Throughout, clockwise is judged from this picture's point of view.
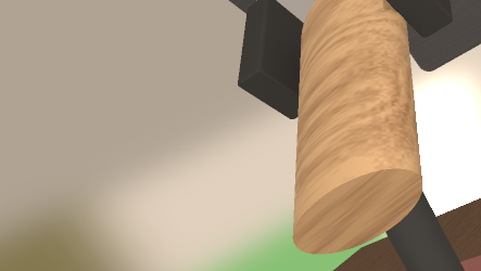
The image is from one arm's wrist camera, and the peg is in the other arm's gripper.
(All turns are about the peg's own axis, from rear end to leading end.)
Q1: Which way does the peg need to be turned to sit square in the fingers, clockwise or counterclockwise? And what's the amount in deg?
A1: 13° clockwise
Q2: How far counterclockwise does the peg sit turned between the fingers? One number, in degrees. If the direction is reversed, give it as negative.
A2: 13
